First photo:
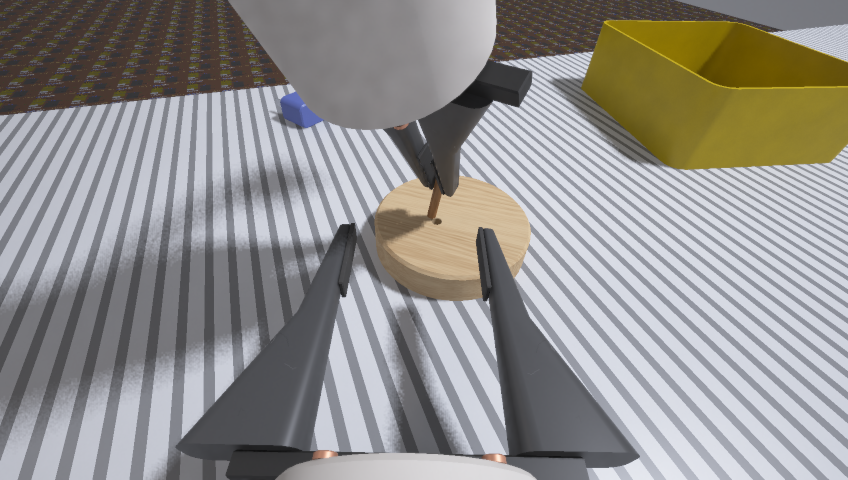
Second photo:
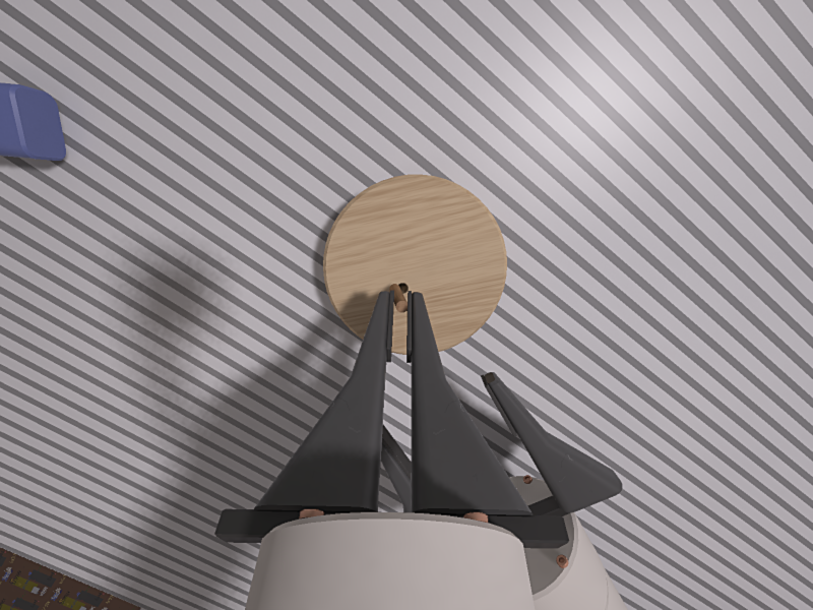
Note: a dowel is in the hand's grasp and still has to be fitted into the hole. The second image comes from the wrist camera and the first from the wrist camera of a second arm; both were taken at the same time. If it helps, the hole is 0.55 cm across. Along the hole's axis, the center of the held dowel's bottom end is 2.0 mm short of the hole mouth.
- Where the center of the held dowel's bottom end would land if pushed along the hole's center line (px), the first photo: [431, 218]

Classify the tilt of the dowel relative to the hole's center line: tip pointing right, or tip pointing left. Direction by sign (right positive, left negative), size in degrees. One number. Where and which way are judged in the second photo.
-7

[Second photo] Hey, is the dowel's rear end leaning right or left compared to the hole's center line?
Right
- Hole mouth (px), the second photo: [402, 288]
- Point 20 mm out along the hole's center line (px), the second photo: [402, 300]
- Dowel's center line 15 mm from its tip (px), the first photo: [436, 195]
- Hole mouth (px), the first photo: [436, 221]

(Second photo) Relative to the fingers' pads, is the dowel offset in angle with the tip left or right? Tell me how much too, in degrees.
7° left
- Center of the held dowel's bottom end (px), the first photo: [431, 215]
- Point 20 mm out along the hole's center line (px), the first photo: [439, 192]
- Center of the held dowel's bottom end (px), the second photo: [394, 288]
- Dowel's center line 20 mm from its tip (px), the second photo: [399, 299]
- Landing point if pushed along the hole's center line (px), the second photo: [394, 287]
